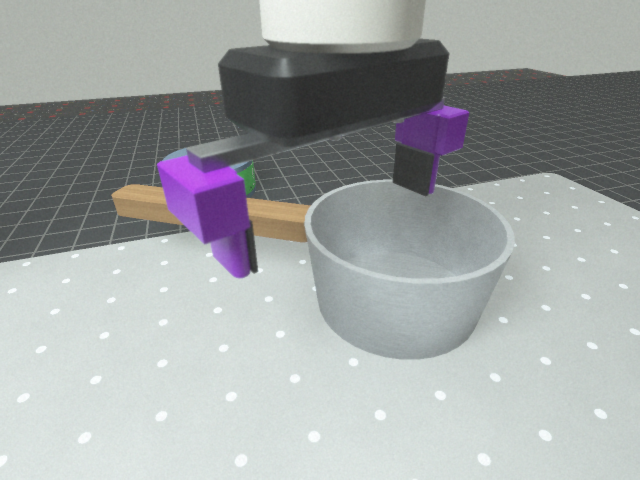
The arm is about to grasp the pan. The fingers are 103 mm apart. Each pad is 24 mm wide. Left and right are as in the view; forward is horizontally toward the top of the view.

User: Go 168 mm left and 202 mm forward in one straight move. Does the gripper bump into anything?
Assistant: No
